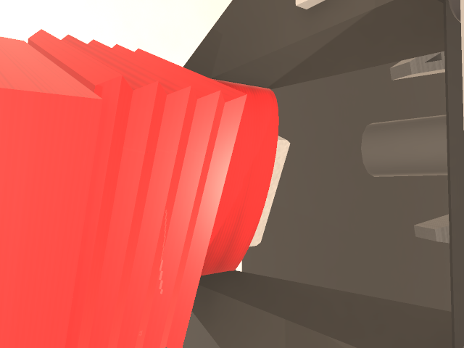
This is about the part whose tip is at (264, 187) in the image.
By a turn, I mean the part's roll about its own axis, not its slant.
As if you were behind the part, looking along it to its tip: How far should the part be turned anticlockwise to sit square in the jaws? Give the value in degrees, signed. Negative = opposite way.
+24
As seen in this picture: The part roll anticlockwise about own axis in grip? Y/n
no
